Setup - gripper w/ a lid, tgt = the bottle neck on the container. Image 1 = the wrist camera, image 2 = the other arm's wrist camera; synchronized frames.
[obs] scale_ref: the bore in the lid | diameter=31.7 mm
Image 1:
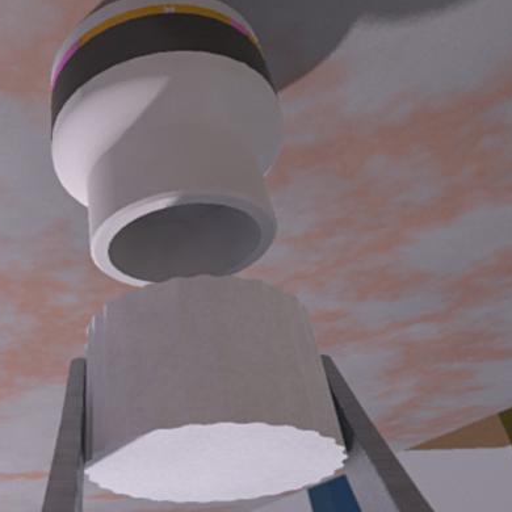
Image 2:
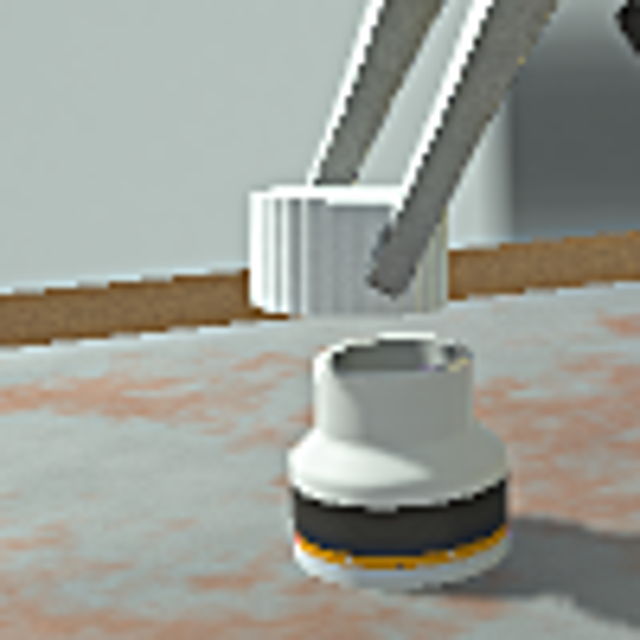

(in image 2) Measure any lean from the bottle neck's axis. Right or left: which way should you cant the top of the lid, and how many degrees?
Left, 3 degrees
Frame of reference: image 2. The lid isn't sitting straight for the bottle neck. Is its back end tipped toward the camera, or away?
Away
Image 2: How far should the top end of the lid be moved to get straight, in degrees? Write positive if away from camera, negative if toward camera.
-5°
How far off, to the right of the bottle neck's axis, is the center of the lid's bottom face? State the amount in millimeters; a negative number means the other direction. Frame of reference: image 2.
-7.7
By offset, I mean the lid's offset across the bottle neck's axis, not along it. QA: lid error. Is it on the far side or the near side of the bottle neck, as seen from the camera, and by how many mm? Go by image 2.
Near side, 5.1 mm
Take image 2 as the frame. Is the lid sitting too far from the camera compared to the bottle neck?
No
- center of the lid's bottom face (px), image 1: (196, 335)
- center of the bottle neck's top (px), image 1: (183, 247)
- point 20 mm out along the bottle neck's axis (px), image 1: (204, 365)
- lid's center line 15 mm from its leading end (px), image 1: (207, 427)
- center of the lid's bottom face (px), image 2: (350, 303)
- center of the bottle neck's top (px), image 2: (393, 355)
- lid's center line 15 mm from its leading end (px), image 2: (350, 225)
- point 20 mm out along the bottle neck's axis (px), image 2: (388, 254)
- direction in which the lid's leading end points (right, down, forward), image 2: [-0.01, 0.99, 0.14]
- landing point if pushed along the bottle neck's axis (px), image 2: (353, 363)
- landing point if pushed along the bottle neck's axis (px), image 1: (185, 273)
